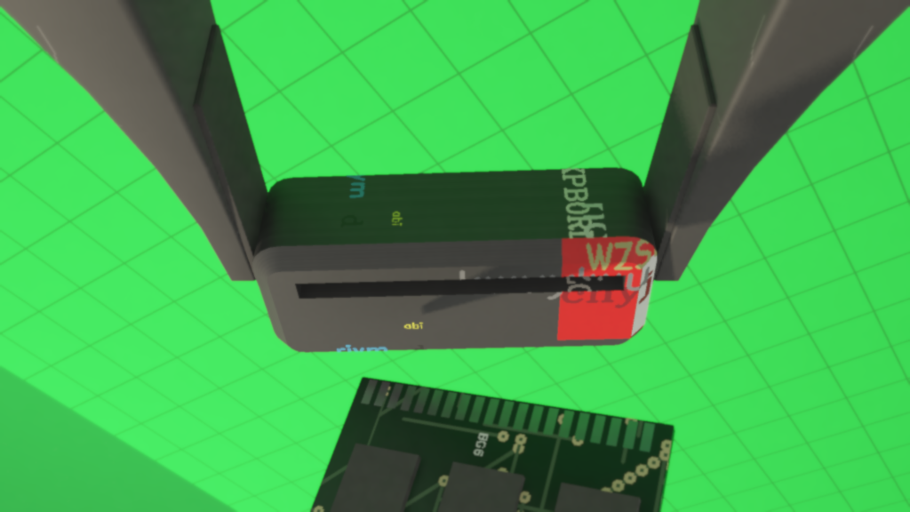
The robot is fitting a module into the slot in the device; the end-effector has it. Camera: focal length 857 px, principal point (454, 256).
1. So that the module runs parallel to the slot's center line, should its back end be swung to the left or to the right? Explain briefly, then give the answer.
Leading end at (507, 400)
10 mm back along its center line: (487, 473)
If it were straight, that would be at (510, 470)
The difference has a component of 23.4 px to the left
At about 8.12 px/mm, that's 23.4 / 8.12 = 2.9 mm
Its back end leans asin(2.9 / 10) = 17° that way, so its leading end points to the right
Final answer: right
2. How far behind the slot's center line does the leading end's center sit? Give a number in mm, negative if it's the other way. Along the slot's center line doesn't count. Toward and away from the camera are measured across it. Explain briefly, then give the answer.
Leading end at (507, 400), slot at (459, 287)
Gap along the axis ≈ 13.8 mm
Pushed straight in, it lands at (504, 317)
Its miss has a component of 31.1 px away from the viewer
Scale that way ≈ 4.58 px/mm
Offset = 31.1 / 4.58 = 6.8 mm
Final answer: +6.8
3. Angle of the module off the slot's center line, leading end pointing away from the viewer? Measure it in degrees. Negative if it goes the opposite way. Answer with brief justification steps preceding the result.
If it were straight, the module would be seen about 57° from end-on
It's seen about 68° from end-on
Its back end leans 68 - 57 = 11° away from the viewer, so its leading end points toward the viewer
Final answer: -11
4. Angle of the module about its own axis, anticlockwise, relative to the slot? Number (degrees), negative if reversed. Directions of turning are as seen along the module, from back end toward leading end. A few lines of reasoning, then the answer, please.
Across its leading end, its midline runs from (365, 378) to (672, 426)
Matched to the slot, that would run from (356, 362) to (671, 441)
So it's rolled about 13° anticlockwise
Final answer: +13
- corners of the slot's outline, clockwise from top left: (294, 283), (626, 275), (624, 290), (299, 298)
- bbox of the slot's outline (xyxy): [294, 275, 626, 298]
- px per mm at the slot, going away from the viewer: 4.8
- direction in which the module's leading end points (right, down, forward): [0.29, -0.82, 0.50]
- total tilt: 20°
